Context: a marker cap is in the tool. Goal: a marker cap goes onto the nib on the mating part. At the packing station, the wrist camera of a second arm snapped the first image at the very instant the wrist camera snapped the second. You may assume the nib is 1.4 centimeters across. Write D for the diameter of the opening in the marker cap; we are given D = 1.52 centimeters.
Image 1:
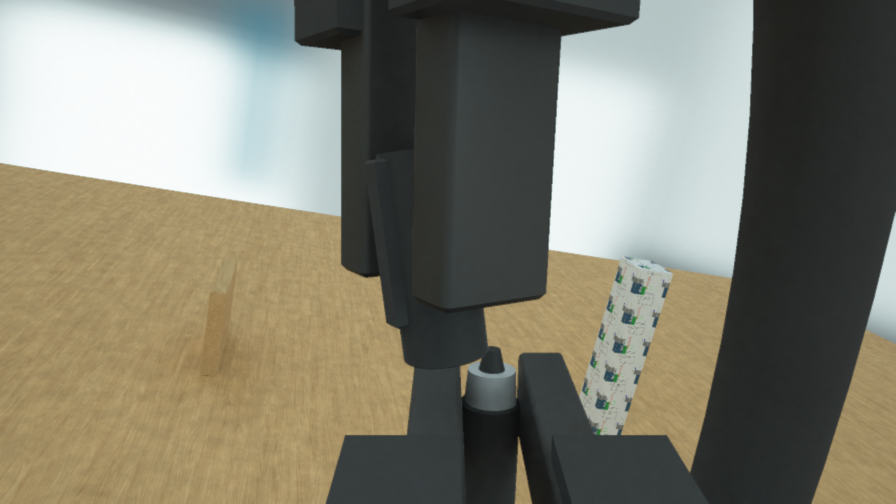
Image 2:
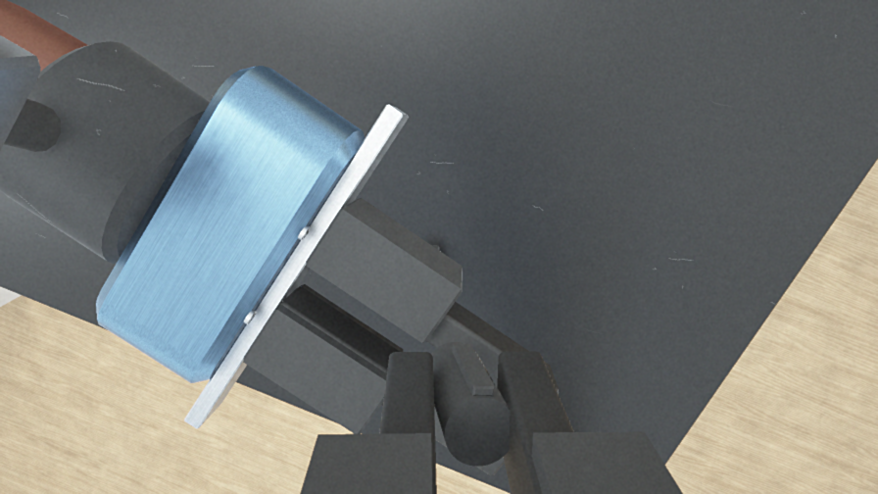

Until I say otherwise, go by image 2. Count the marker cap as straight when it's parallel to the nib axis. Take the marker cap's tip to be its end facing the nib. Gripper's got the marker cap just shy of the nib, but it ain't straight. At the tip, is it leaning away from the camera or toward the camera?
Away
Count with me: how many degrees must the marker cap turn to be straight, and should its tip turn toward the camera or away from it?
5 degrees, toward the camera.
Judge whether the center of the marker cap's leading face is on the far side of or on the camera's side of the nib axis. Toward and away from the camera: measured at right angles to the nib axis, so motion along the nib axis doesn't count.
Camera's side
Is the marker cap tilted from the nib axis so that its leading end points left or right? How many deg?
7° left
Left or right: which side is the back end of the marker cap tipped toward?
Right
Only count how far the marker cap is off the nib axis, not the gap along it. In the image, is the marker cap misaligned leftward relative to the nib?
Yes
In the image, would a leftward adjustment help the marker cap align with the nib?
No
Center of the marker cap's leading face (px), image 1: (446, 354)
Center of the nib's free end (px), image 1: (492, 348)
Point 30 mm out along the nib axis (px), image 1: (497, 235)
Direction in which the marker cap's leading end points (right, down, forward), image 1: [0.12, 0.98, 0.14]
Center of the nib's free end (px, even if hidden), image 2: (515, 434)
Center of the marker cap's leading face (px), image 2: (453, 368)
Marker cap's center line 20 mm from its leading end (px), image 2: (464, 395)
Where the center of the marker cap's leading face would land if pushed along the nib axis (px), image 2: (451, 354)
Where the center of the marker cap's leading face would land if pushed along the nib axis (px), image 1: (444, 402)
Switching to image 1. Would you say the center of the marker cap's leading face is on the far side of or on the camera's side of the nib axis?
Camera's side
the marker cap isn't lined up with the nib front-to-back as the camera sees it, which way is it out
forward, toward the camera
